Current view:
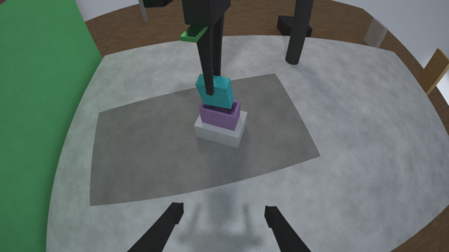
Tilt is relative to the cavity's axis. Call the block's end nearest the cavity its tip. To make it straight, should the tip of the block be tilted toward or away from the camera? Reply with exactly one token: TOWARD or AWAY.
TOWARD

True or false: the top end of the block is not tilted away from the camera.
True

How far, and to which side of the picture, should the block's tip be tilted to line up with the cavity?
7° to the left

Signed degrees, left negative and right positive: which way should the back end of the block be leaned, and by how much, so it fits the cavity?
+7°

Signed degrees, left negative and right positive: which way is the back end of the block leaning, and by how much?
-7°
